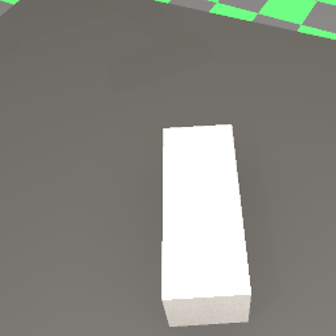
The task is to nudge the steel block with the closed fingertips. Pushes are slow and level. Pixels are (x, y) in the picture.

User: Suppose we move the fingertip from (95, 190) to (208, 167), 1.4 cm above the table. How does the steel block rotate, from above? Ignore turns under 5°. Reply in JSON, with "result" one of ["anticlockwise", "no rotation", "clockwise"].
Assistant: {"result": "clockwise"}
